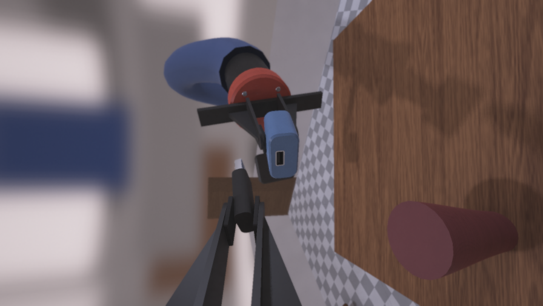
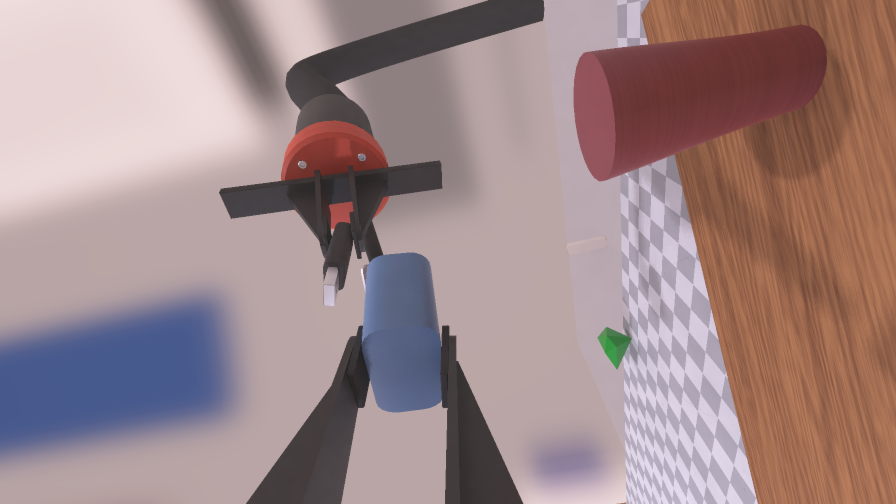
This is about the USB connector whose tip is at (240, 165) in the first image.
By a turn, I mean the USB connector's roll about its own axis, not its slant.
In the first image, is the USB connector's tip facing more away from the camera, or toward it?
Away
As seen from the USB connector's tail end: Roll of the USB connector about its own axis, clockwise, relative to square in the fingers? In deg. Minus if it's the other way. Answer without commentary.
-12
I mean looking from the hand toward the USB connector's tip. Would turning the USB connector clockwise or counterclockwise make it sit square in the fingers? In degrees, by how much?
Clockwise, 12°
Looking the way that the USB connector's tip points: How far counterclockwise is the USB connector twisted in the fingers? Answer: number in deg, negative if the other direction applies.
12
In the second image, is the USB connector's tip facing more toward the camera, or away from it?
Toward
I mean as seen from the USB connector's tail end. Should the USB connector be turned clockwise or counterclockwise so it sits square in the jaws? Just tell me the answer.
Clockwise
